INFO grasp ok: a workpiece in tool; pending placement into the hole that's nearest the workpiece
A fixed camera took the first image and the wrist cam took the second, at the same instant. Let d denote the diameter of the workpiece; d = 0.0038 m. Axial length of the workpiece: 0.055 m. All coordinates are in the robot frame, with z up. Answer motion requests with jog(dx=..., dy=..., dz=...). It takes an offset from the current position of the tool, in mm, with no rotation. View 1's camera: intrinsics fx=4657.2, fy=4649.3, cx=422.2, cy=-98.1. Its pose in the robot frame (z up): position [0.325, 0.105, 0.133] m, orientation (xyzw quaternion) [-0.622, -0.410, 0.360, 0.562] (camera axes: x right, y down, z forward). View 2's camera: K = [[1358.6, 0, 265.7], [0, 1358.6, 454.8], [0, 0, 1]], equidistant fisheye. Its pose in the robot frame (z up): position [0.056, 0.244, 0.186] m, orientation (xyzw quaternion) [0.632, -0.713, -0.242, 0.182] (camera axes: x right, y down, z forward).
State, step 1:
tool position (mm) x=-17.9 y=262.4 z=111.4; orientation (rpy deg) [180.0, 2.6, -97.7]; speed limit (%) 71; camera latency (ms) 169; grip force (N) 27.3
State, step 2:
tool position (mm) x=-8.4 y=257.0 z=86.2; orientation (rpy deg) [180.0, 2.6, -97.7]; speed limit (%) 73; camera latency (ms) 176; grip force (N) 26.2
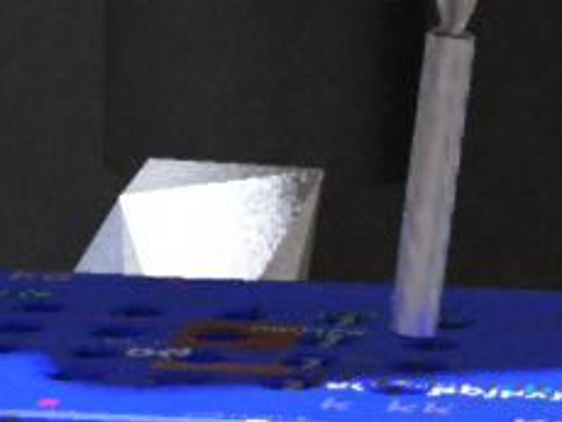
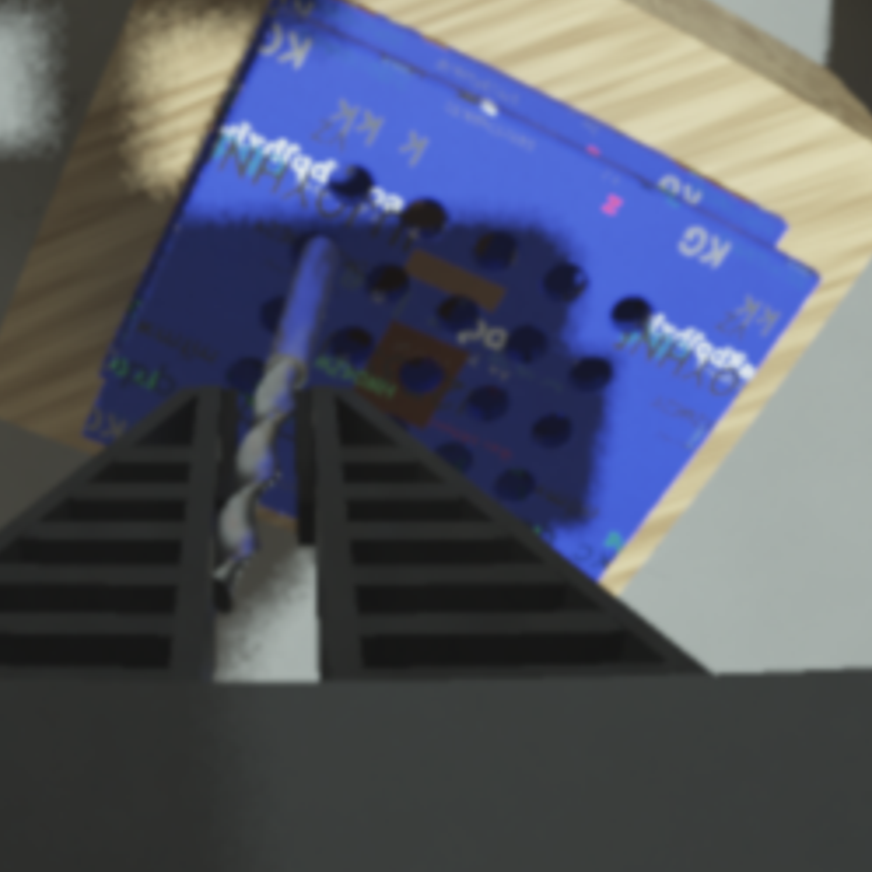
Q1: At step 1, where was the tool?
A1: x=-17.9 y=262.4 z=111.4
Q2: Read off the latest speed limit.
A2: 73%
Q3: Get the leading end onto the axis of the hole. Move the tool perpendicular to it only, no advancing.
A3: jog(dx=-1.5, dy=0.9, dz=0.0)
